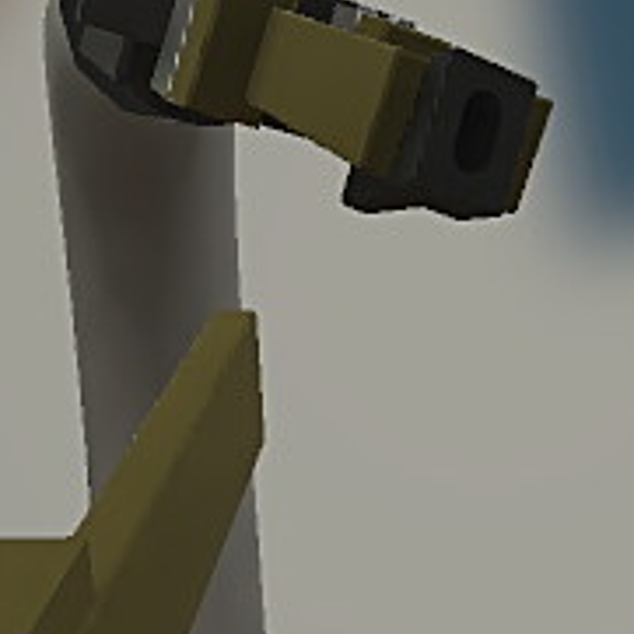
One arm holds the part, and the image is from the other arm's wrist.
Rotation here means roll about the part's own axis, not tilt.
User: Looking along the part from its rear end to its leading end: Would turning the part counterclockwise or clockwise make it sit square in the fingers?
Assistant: Clockwise
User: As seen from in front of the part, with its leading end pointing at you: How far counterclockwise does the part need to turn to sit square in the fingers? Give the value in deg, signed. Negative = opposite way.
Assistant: 5
